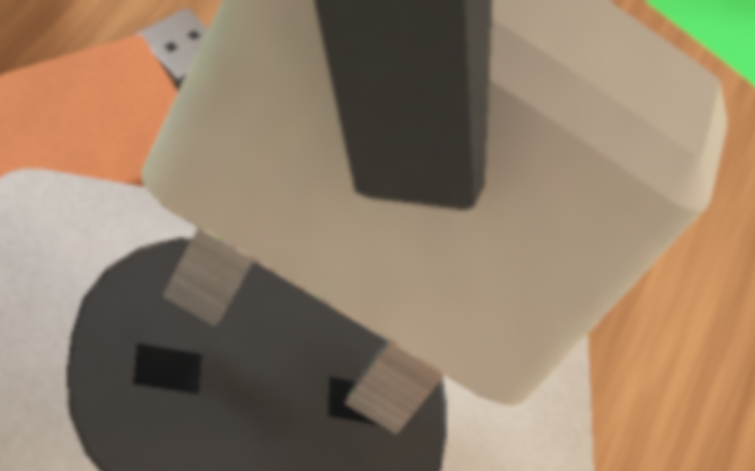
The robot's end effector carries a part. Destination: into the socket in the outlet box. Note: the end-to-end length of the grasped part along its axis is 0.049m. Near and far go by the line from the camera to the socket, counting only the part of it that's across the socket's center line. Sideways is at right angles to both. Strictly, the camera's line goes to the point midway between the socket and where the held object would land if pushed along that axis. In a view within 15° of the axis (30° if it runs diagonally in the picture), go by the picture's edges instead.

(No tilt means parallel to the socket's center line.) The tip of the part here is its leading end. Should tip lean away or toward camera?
away
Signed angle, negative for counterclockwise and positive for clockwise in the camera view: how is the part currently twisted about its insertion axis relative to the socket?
24°
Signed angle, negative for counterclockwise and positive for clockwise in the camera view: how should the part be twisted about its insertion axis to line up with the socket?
-24°
